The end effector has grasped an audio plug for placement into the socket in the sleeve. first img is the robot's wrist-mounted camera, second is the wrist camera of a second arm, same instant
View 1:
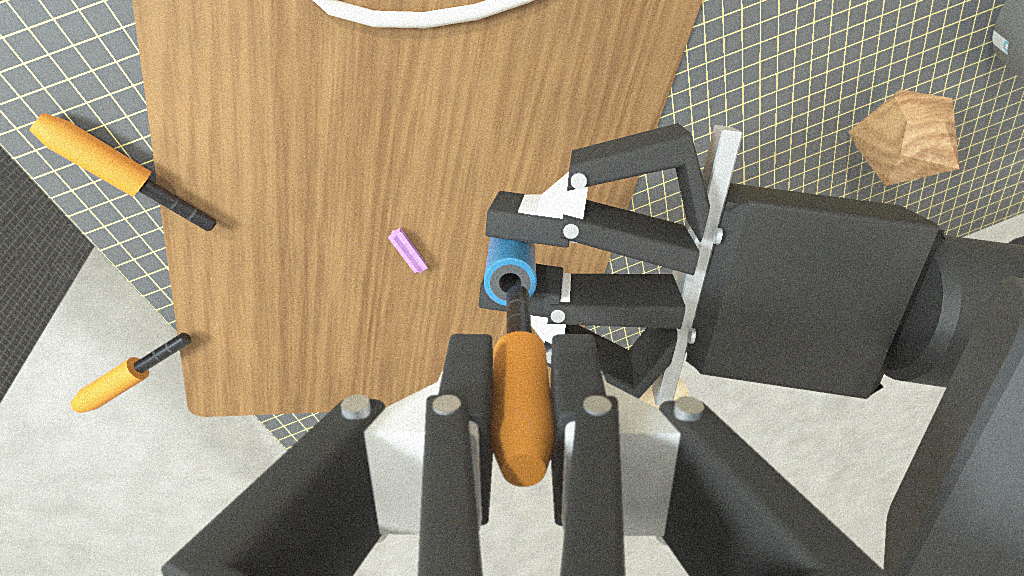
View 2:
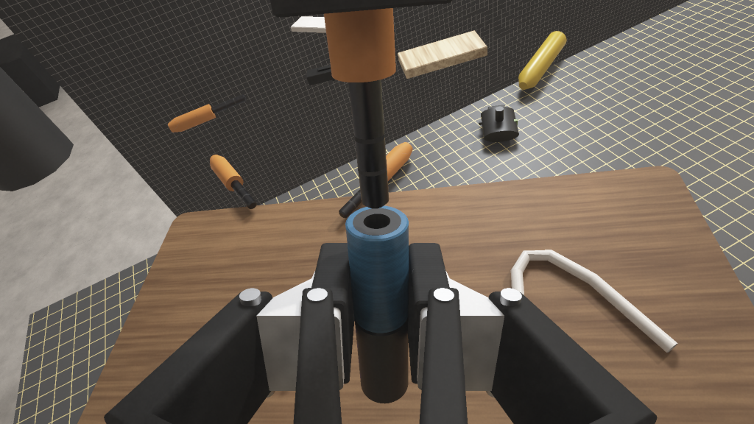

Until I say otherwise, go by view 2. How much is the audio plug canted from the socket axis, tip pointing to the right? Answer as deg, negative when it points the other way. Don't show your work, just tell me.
+2
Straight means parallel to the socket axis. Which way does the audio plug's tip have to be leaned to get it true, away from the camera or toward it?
Toward
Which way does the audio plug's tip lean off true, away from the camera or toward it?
Away
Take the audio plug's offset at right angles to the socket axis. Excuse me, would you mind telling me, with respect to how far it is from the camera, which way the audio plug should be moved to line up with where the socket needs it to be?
Farther from the camera
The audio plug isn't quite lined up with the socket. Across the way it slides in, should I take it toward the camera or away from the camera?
away
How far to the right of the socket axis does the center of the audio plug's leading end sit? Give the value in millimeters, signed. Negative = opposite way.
-0.1
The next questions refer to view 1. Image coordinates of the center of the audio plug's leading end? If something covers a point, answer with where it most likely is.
(517, 293)
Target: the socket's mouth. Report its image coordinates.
(510, 283)
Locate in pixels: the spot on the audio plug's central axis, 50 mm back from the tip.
(521, 408)
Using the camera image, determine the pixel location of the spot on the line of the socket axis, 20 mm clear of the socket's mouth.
(508, 315)
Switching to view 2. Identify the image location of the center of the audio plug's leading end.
(375, 203)
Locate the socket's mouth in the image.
(376, 221)
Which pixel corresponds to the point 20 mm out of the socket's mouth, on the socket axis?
(373, 145)
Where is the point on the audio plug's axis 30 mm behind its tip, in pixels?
(363, 72)
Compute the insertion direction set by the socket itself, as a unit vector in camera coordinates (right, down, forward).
[0.03, 0.84, 0.54]
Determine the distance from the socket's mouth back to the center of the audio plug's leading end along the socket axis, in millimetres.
6.5 mm
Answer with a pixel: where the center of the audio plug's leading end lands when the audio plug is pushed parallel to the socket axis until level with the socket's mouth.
(376, 226)
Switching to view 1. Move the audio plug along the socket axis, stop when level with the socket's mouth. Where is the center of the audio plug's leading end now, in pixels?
(518, 284)
